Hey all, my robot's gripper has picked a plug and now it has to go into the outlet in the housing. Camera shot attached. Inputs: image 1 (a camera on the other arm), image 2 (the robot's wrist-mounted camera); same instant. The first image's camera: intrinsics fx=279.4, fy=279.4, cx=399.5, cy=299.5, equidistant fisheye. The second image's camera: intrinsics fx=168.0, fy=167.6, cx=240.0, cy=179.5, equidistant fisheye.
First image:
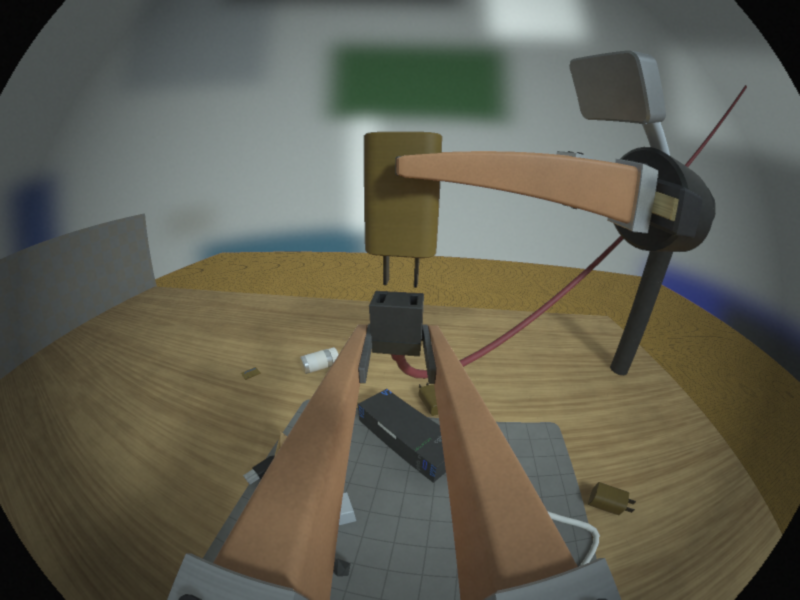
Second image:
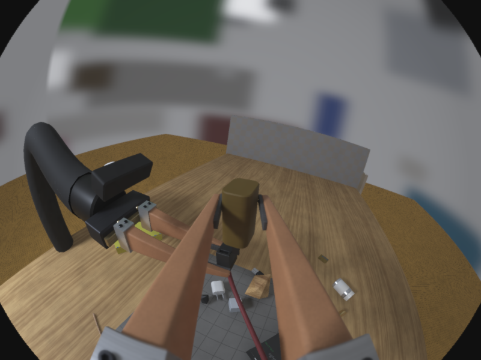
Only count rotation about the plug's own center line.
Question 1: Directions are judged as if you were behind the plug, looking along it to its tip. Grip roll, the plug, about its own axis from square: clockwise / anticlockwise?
clockwise
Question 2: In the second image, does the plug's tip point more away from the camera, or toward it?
away
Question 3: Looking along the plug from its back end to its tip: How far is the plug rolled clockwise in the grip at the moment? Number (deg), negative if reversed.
+20
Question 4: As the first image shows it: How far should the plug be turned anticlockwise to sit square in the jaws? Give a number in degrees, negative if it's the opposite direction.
+20
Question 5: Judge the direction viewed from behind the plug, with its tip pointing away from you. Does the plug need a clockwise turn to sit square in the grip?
no
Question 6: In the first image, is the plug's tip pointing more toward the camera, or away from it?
away
